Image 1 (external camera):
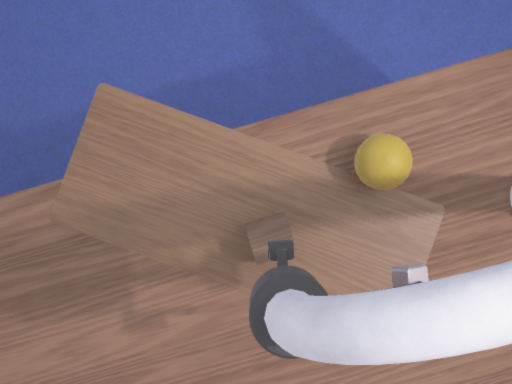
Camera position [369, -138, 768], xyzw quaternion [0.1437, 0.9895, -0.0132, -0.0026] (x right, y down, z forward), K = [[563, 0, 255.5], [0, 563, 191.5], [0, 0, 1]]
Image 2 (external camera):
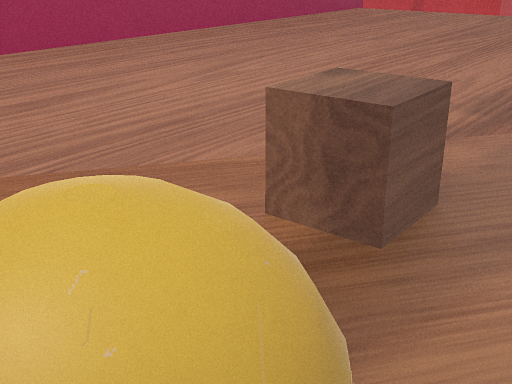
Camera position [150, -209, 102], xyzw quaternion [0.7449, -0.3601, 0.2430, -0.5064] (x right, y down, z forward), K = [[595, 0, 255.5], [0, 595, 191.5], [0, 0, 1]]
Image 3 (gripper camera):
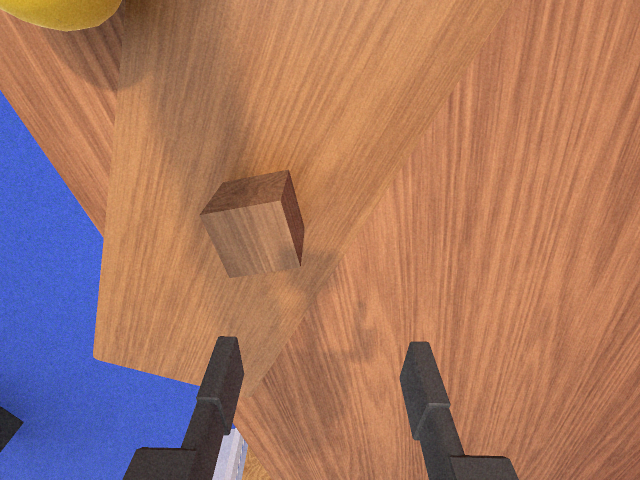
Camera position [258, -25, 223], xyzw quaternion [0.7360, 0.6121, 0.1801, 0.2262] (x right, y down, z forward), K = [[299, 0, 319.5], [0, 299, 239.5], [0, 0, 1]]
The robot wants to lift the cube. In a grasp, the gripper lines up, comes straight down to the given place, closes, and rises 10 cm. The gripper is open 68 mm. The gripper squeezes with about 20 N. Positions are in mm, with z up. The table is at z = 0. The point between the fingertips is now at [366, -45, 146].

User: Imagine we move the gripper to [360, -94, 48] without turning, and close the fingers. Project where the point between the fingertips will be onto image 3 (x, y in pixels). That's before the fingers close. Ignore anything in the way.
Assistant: [254, 235]

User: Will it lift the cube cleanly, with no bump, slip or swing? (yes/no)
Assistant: yes
